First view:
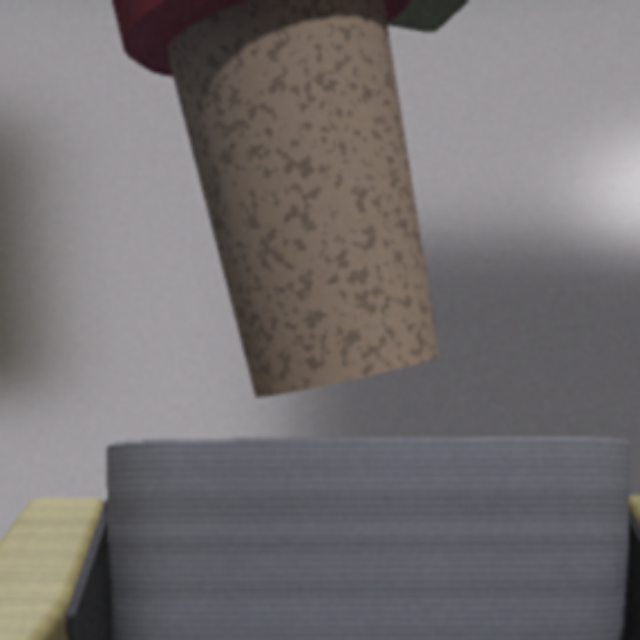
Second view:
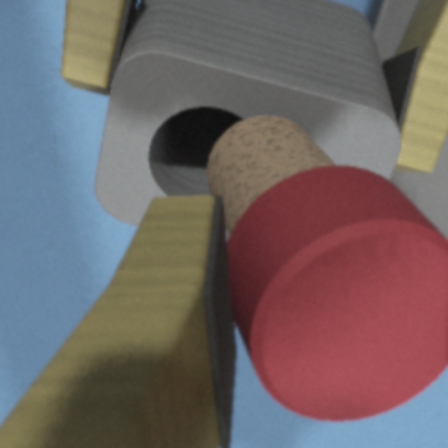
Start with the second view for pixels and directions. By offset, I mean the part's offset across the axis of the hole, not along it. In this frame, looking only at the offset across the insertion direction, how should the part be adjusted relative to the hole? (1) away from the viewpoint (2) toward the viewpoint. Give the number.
1

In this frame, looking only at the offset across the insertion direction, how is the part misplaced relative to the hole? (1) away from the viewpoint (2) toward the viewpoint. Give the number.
2

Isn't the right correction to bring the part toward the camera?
No

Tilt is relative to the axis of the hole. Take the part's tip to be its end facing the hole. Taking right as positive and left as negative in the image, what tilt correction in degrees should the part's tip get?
14°

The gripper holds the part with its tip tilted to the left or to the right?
The tip is tilted to the left.

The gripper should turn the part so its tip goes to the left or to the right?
So the tip goes to the right.

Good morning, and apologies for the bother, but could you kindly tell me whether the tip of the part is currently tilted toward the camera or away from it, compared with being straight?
Away

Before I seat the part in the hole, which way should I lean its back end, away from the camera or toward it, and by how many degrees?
Away from the camera, by 8 degrees.

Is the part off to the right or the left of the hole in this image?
The right
